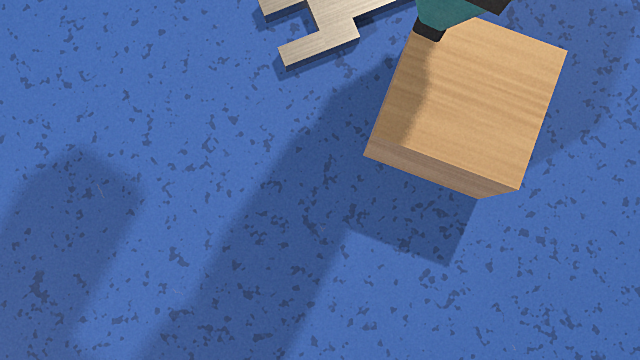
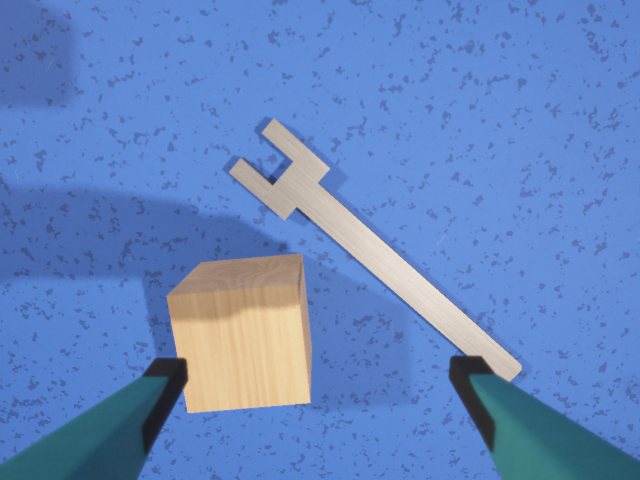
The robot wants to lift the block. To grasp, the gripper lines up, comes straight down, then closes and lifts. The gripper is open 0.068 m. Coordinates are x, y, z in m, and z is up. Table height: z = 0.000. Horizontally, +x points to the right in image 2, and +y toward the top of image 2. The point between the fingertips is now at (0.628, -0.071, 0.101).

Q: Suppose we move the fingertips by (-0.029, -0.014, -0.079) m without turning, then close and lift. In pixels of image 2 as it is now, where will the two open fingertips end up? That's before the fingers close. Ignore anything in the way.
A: (181, 306) and (330, 305)

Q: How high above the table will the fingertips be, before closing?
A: 0.022 m

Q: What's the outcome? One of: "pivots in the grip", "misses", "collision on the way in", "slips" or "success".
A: success

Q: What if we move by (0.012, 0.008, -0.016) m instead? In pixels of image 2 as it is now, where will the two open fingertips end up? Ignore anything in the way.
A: (242, 317) and (472, 315)

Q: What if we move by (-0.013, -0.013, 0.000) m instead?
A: (142, 412) and (396, 410)

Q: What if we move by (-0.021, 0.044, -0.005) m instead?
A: (96, 199) and (368, 198)
